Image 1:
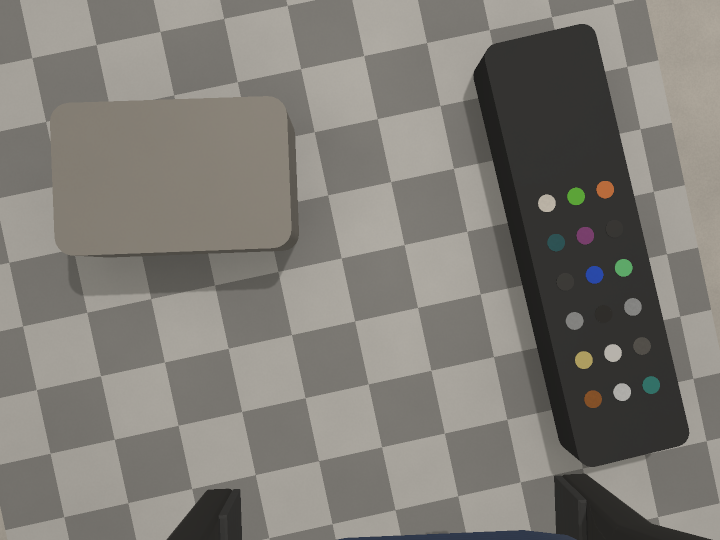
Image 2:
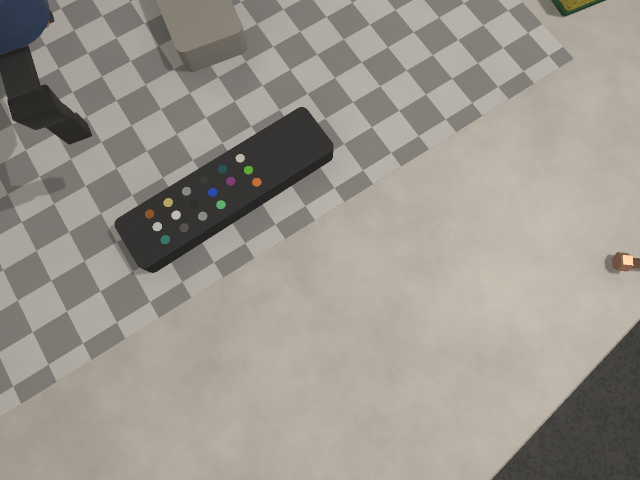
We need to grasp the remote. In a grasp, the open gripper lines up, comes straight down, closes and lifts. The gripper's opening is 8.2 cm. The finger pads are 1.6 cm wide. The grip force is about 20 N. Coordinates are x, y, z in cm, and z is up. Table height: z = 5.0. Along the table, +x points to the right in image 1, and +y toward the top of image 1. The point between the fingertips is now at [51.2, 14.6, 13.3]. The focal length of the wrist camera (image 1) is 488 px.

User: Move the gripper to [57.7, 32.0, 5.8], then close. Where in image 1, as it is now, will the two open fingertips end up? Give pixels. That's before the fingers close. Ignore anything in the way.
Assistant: [438, 6] and [632, 1]

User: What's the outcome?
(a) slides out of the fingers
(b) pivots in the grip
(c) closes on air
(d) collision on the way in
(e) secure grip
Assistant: c

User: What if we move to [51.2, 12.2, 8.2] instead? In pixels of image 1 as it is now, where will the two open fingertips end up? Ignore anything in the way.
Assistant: [273, 511] and [496, 501]
